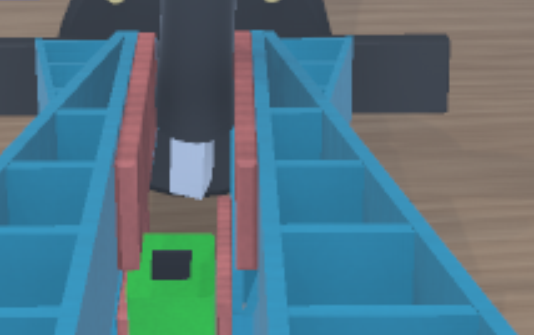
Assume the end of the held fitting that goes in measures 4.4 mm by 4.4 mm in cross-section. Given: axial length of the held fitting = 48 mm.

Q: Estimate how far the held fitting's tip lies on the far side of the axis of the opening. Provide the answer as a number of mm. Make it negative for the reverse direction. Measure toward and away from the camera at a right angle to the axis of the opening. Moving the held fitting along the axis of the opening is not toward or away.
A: 6.6
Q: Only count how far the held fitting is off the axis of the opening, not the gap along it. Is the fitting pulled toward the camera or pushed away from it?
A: pushed
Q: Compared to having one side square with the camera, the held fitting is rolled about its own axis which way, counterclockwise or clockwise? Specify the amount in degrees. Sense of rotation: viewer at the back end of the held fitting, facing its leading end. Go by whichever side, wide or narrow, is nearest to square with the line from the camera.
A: Clockwise, 16°
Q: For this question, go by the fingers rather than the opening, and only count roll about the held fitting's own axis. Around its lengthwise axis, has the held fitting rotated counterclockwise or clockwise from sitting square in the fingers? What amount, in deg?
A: Clockwise, 17°
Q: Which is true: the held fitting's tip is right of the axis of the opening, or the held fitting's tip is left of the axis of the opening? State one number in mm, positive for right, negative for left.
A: 2.9
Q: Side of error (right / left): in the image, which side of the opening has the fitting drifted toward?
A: Right
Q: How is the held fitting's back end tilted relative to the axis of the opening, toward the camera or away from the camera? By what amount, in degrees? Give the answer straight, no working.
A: 0°
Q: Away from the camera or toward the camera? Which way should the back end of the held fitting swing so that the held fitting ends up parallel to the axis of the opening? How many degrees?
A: 0°
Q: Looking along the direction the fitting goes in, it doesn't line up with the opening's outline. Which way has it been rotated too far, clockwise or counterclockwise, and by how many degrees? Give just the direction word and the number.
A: clockwise 17
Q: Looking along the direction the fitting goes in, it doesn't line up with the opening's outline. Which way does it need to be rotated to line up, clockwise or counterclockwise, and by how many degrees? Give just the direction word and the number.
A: counterclockwise 17
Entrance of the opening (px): (171, 264)
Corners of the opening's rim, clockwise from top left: (152, 250), (191, 250), (190, 278), (151, 279)
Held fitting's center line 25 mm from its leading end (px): (196, 31)
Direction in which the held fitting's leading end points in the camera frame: [-0.04, 0.82, 0.57]
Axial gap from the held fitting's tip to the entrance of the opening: 7.5 mm
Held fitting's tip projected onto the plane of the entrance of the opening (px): (192, 227)
